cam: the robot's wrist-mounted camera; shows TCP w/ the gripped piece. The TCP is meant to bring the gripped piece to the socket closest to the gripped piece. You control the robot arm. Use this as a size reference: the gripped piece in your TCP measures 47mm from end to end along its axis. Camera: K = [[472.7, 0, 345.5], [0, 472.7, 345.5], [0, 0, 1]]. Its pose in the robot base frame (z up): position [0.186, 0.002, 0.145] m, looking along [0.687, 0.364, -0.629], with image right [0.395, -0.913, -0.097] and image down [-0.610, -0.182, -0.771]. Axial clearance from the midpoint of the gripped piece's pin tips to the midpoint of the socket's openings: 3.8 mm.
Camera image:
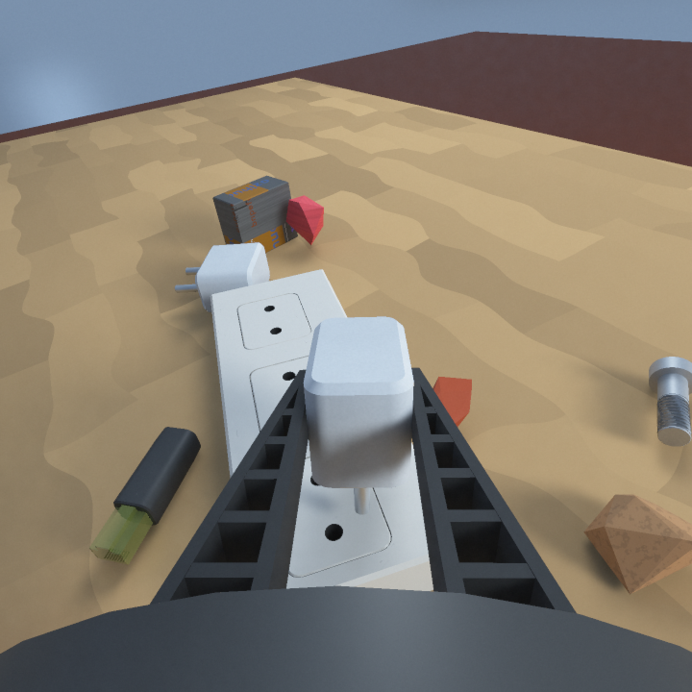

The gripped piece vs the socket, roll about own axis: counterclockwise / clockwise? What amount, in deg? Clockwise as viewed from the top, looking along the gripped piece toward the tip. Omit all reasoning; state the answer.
Clockwise, 17°

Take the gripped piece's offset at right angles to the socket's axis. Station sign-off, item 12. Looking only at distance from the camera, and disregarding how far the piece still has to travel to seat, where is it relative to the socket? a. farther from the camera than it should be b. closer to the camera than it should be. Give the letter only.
a

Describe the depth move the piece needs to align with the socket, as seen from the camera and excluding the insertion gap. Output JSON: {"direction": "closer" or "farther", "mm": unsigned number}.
{"direction": "closer", "mm": 1}

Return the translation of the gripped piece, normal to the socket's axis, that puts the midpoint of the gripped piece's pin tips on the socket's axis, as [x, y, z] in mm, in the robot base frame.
[-7.4, 9.2, 0.0]

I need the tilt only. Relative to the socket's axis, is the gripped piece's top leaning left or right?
Right

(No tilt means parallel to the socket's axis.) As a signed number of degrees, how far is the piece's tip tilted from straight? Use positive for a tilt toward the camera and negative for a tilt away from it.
+11°

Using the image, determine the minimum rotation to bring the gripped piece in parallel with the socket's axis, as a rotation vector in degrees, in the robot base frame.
[2, -12, 0]

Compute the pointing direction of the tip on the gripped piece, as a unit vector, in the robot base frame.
[-0.21, -0.03, -0.98]

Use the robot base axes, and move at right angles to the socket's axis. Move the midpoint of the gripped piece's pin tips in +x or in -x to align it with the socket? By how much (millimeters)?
-x, 7 mm

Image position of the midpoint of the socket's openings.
[325, 504]

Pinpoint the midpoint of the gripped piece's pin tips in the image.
[362, 485]

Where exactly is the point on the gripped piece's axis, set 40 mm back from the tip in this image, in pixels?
[359, 369]

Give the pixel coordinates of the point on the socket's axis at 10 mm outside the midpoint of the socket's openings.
[321, 484]

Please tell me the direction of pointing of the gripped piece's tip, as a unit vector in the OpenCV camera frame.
[0.04, 0.89, 0.46]

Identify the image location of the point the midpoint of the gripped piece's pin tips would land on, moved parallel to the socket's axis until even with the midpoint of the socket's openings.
[363, 492]

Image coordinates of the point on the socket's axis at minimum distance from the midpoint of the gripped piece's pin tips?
[324, 496]
